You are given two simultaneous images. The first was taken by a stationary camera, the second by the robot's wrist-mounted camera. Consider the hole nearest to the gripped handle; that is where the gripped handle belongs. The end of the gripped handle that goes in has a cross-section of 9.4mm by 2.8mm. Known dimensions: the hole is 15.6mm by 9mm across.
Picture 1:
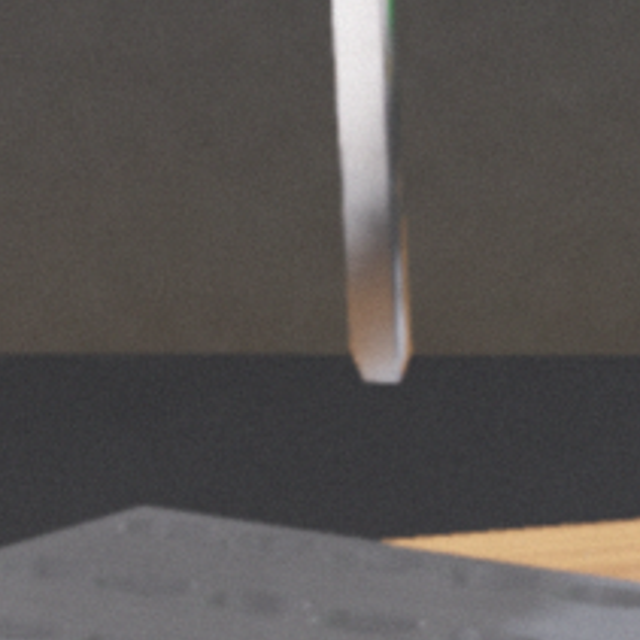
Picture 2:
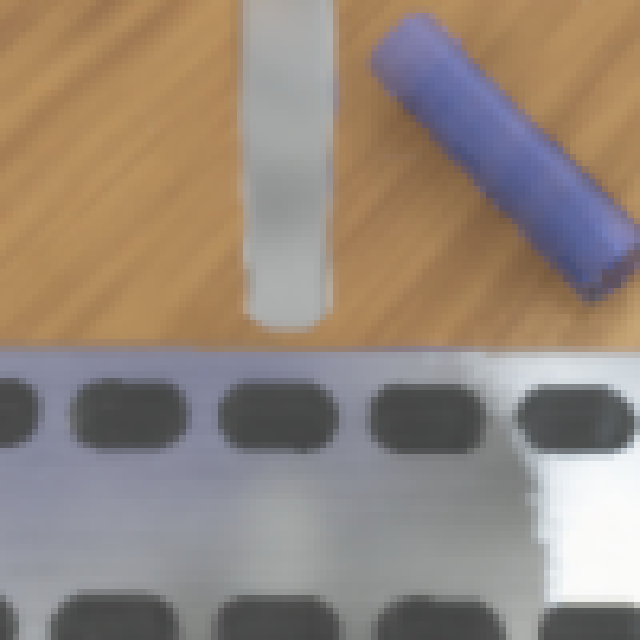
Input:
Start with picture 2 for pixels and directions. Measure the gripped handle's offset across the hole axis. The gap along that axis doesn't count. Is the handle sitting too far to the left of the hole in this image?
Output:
No
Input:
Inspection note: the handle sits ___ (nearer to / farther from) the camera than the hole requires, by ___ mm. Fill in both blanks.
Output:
Farther from, 1.2 mm
